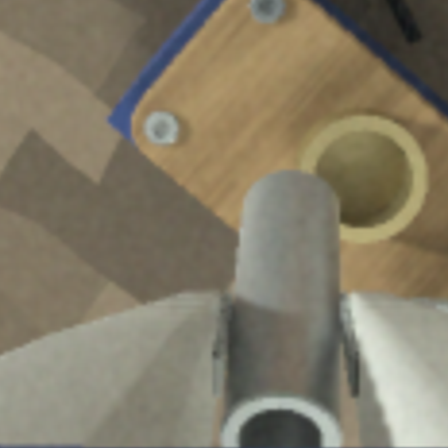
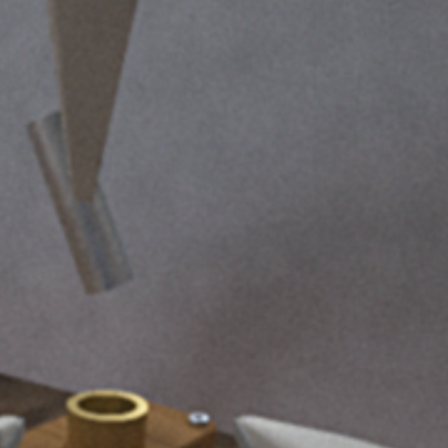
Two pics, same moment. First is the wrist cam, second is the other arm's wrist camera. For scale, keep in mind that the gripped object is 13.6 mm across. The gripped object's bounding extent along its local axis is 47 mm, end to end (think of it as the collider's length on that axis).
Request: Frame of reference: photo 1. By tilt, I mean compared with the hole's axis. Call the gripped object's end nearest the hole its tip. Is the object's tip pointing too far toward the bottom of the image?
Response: No

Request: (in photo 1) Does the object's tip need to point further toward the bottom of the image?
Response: Yes

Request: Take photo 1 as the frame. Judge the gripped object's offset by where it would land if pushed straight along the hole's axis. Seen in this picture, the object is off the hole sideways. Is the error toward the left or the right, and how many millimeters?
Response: Toward the left, 12.7 mm

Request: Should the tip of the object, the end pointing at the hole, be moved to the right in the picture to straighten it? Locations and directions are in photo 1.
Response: No

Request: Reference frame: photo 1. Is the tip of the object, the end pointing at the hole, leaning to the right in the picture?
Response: Yes

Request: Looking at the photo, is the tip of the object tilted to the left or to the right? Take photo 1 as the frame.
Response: To the right.
